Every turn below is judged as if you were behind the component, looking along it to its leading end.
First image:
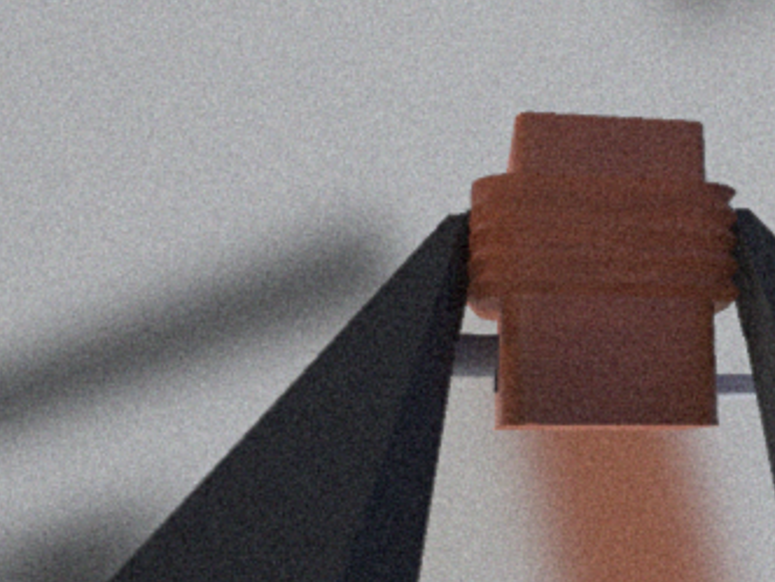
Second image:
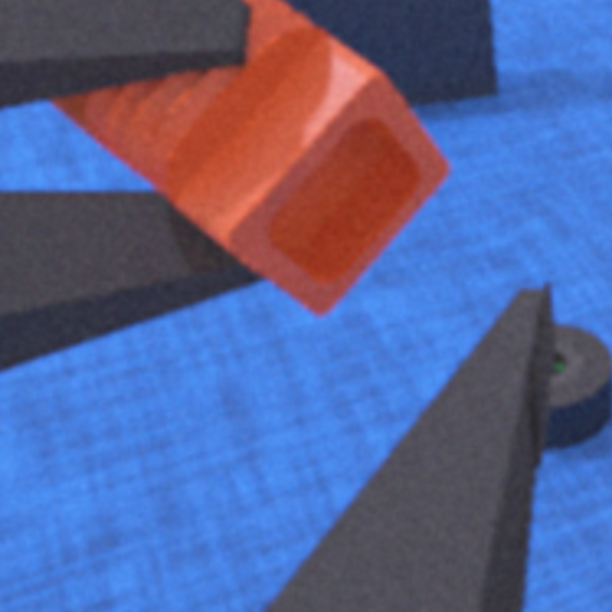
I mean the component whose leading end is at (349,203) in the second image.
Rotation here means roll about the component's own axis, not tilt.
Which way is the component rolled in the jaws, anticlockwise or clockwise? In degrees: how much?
9° clockwise
